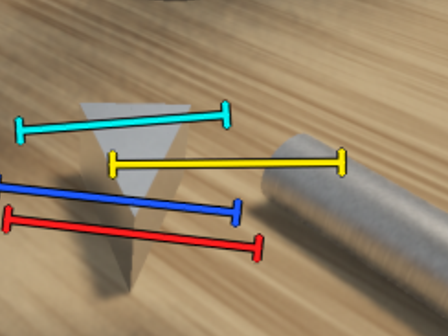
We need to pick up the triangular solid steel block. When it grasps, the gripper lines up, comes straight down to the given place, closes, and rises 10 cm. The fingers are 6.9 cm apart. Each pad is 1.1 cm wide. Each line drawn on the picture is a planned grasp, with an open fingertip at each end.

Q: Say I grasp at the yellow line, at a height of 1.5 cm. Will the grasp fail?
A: Yes
